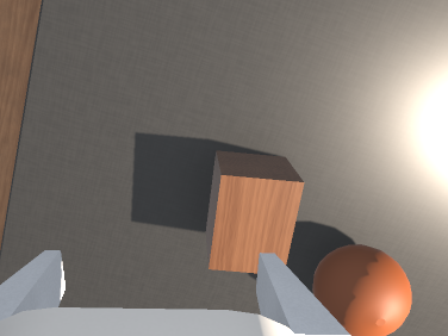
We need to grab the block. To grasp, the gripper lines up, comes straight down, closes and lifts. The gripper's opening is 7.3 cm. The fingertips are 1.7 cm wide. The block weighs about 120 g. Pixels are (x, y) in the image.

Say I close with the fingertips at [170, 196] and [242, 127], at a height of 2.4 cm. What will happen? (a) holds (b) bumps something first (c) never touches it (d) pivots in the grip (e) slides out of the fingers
e
